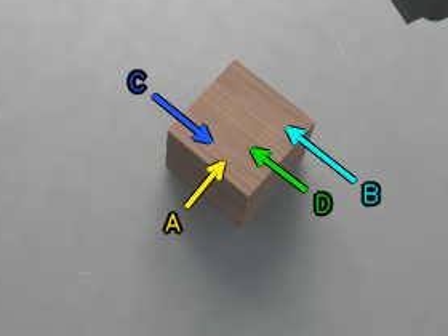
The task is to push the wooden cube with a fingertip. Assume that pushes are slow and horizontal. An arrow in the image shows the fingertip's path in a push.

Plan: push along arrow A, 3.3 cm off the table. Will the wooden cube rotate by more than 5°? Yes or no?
No
